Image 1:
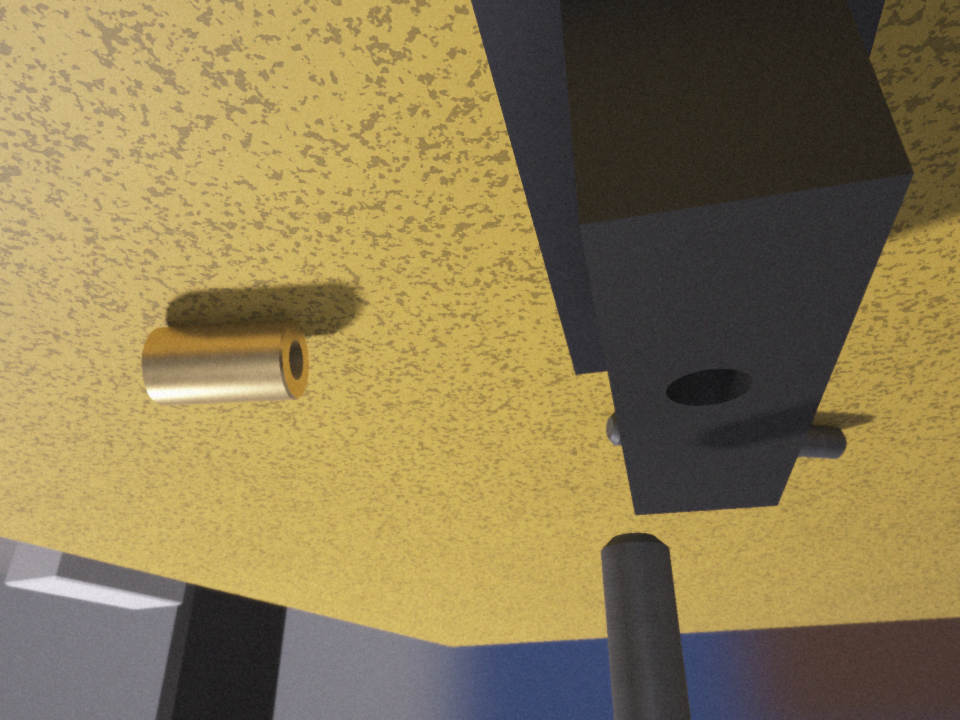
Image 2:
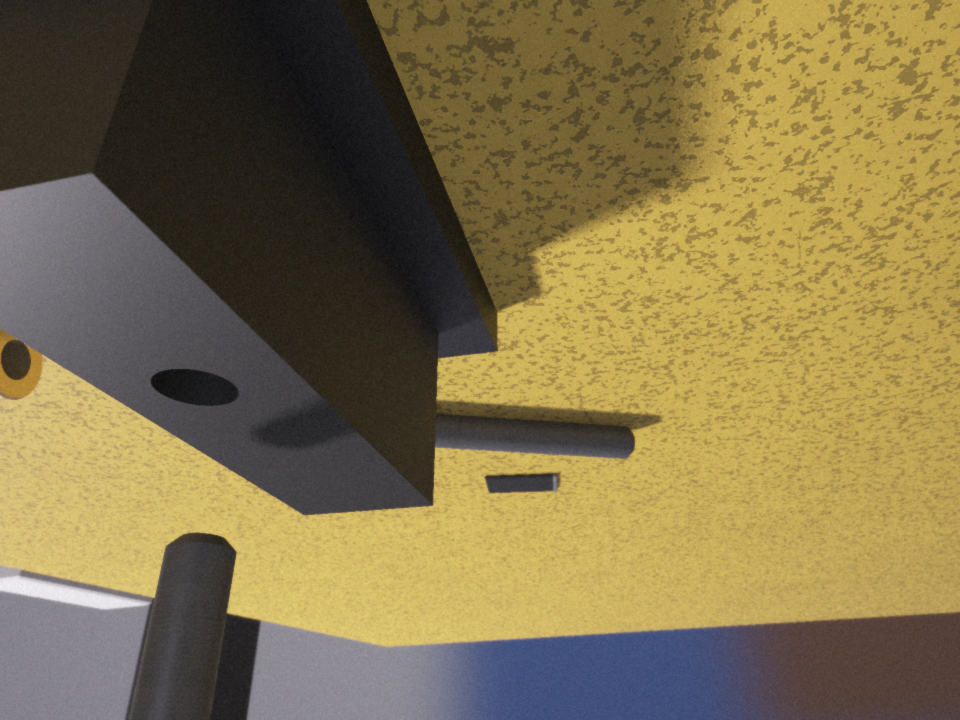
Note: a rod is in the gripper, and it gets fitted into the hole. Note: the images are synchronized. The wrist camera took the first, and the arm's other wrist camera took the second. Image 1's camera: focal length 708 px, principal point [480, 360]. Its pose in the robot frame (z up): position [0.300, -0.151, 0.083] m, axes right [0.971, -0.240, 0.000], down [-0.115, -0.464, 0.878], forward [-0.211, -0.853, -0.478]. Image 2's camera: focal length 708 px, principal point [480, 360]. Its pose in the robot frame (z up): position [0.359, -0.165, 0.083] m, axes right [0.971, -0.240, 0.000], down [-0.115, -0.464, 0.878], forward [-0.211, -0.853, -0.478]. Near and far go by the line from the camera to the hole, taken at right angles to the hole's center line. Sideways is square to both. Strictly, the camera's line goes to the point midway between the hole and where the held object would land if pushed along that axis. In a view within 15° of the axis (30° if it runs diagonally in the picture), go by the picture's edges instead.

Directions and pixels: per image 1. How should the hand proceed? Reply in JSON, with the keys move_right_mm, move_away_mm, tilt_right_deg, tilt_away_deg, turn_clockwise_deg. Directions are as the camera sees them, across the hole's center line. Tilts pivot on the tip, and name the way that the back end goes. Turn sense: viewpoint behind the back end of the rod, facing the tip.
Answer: {"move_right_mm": 12.0, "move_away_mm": -22.7, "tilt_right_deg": 0, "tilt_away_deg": 0, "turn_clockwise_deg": 0}
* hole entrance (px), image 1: [709, 388]
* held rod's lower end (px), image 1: [633, 538]
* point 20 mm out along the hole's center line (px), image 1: [738, 557]
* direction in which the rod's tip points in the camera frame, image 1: [0.00, -0.88, 0.48]
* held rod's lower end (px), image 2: [203, 538]
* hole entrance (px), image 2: [195, 388]
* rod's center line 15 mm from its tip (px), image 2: [182, 651]
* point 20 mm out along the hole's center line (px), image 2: [159, 557]
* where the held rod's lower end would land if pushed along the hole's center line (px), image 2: [218, 462]
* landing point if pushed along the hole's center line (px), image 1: [625, 462]
